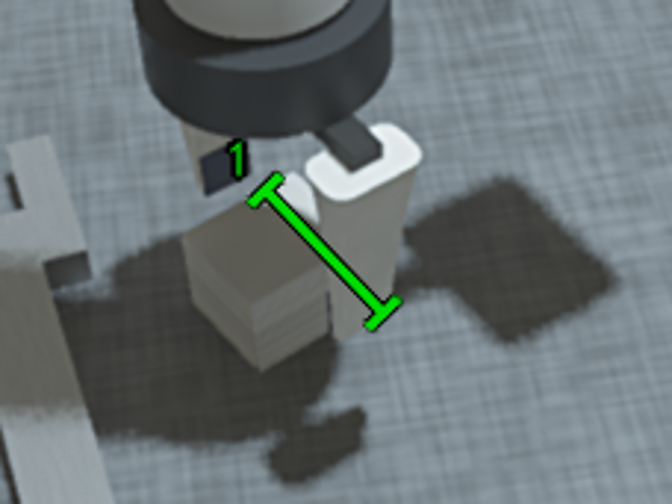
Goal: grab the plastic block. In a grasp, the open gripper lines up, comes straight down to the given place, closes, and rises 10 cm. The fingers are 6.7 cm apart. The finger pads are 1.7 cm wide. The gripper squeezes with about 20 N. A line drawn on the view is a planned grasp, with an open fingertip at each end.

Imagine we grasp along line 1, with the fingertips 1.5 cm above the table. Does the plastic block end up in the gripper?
Yes
